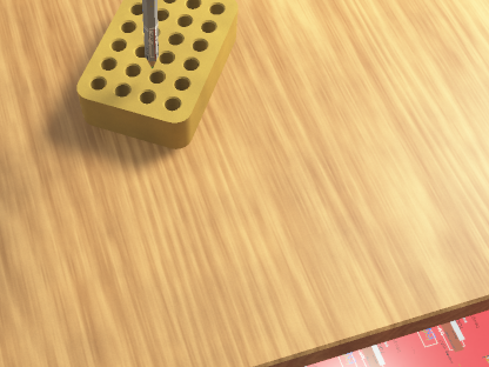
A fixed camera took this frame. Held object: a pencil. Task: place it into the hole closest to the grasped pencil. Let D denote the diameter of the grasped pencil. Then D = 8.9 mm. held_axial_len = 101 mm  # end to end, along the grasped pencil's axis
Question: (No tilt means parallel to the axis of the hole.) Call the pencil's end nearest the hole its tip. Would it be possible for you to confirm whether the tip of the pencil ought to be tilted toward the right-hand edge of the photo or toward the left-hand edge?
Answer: It ought to be tilted toward the right-hand edge.
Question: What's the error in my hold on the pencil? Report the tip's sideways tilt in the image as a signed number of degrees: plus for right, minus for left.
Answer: -2°
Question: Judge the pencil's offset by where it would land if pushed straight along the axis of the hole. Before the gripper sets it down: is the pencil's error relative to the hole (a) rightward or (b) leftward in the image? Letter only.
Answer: b
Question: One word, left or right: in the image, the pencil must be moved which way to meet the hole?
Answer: right
